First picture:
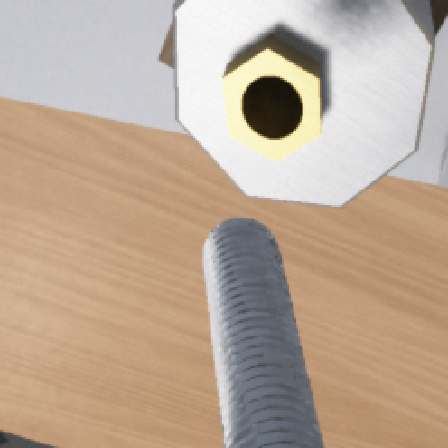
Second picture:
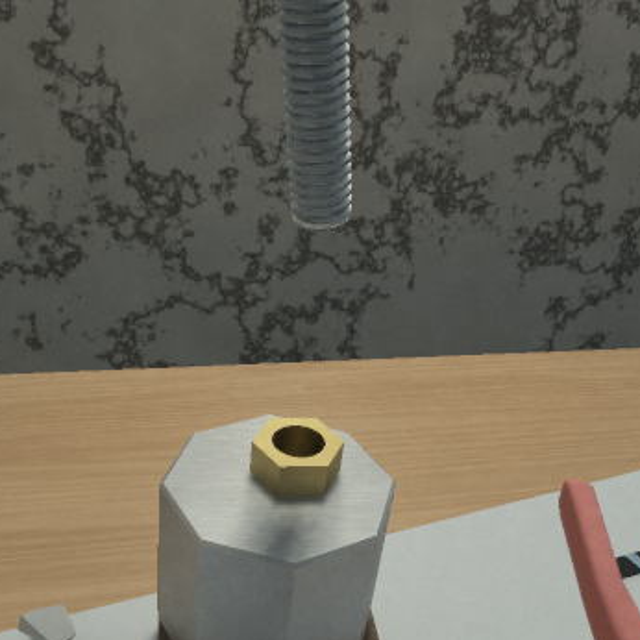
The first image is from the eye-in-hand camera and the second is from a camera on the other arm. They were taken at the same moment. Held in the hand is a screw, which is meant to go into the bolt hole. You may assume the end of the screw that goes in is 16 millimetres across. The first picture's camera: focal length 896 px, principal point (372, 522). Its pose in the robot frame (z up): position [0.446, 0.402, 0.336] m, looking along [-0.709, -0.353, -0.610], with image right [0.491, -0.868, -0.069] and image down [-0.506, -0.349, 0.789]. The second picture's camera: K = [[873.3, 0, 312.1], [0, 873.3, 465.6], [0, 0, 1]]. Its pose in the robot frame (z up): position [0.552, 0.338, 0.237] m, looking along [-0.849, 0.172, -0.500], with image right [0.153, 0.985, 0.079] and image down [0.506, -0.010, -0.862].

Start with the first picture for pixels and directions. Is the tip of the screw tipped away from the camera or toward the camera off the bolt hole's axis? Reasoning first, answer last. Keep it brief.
If it were straight, the screw would be seen about 30° from end-on
It's seen about 28° from end-on
Its tail end leans 30 - 28 = 2° toward the camera, so its tip points away from the camera
Answer: away

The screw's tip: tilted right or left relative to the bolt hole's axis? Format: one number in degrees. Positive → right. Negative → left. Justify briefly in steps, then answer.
Tip at (241, 251)
50 mm back along its center line: (266, 398)
If it were straight, that would be at (210, 401)
The difference has a component of 53.4 px right
At about 6.06 px/mm, that's 53.4 / 6.06 = 8.8 mm
Its tail end leans asin(8.8 / 50) = 10° that way, so its tip points left
Answer: -10

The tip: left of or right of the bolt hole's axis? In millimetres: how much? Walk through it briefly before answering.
Tip at (241, 251), bolt hole at (272, 108)
Gap along the axis ≈ 70.5 mm
Pushed straight in, it lands at (269, 116)
Its miss has a component of 1.5 px left
Scale that way ≈ 3.92 px/mm
Offset = 1.5 / 3.92 = 0.4 mm
Answer: 0.4 mm left
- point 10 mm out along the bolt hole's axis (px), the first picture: (269, 123)
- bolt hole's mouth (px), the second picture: (298, 441)
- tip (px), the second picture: (321, 214)
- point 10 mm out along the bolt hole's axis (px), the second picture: (301, 414)
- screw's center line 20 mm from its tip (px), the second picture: (318, 138)
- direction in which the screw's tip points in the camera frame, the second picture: [0.05, 0.71, 0.70]
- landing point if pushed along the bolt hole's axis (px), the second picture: (297, 436)

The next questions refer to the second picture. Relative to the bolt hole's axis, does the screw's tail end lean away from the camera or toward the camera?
toward

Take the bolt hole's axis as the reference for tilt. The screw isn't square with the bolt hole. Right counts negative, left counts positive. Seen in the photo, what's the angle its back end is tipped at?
8°

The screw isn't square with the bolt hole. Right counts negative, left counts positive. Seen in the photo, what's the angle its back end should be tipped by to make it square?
-8°
